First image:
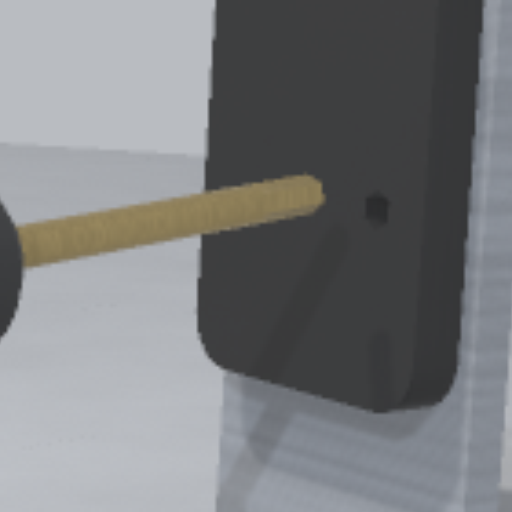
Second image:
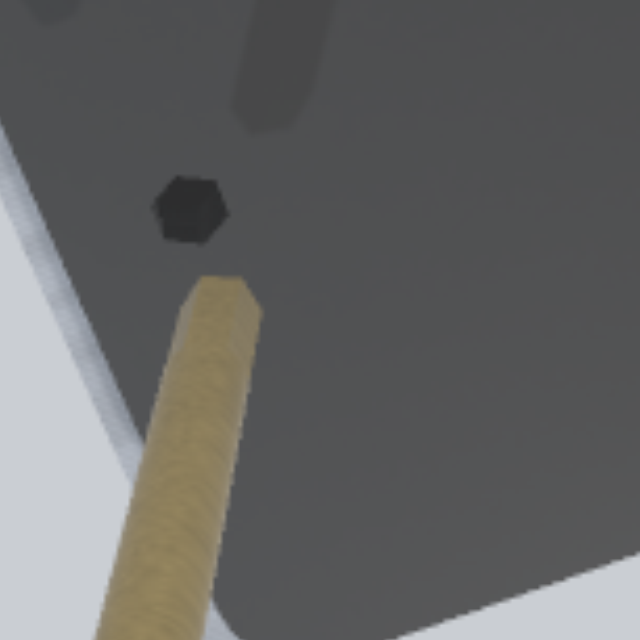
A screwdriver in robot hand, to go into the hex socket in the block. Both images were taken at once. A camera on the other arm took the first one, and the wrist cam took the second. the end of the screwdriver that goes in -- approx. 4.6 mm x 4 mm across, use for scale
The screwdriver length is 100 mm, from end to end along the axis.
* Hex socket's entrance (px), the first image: (376, 210)
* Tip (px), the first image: (311, 193)
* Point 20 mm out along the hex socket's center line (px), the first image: (239, 215)
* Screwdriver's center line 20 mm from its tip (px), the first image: (187, 216)
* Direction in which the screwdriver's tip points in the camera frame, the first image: [0.50, -0.12, 0.86]
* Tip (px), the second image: (221, 307)
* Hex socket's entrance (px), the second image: (189, 210)
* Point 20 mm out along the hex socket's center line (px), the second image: (222, 352)
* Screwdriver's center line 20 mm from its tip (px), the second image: (186, 469)
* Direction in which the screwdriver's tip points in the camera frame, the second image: [0.19, -0.40, 0.90]
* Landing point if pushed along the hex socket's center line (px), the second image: (205, 240)
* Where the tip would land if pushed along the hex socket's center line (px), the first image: (377, 191)
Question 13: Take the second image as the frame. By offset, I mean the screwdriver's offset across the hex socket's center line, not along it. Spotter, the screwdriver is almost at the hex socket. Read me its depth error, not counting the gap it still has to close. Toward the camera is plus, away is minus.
-2.2 mm
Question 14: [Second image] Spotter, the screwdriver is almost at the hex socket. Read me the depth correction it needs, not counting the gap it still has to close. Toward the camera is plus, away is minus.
+2.2 mm
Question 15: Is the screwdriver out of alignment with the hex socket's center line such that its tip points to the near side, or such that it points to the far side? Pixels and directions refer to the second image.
Far side
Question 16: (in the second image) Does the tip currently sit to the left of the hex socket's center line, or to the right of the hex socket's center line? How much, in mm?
Right, 0.5 mm
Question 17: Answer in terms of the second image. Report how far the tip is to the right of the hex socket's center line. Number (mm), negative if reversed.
0.5
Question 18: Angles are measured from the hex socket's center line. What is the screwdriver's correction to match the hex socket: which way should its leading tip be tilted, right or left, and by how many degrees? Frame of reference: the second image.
Left, 10.4 degrees
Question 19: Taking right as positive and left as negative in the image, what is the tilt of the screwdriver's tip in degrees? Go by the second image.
10.4°
